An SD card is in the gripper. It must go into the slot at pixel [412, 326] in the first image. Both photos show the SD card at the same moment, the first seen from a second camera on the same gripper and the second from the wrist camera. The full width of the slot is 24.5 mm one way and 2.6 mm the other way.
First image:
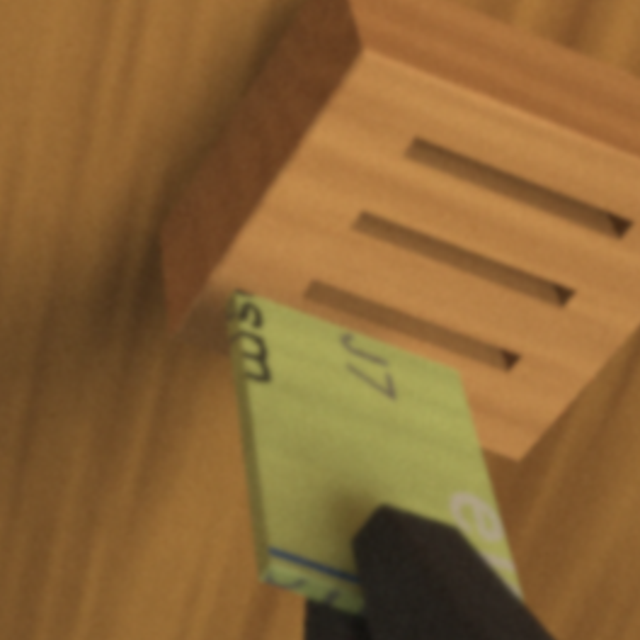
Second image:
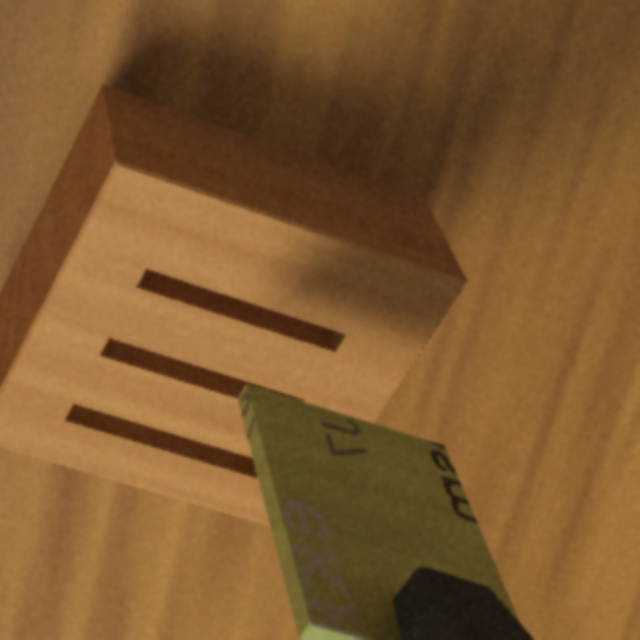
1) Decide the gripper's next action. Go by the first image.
Shift the SD card 6.8 mm to the right and 10.0 mm away from the viewer. Then guide it straight in.
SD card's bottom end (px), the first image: (342, 335)
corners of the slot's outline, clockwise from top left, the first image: (312, 278), (522, 355), (508, 372), (300, 296)
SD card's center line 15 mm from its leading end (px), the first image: (366, 455)
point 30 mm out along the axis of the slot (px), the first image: (475, 567)
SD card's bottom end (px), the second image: (341, 421)
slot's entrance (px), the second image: (242, 311)
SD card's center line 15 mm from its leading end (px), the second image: (377, 523)
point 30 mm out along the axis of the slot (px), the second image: (296, 505)
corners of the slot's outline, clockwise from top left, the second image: (146, 268), (346, 334), (335, 352), (135, 287)
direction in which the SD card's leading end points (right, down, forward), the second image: [-0.05, -0.48, 0.88]
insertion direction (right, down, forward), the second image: [-0.05, -0.47, 0.88]
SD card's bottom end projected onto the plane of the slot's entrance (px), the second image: (322, 363)
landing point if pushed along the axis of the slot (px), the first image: (327, 267)

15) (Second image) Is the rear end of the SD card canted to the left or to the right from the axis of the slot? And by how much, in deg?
0°
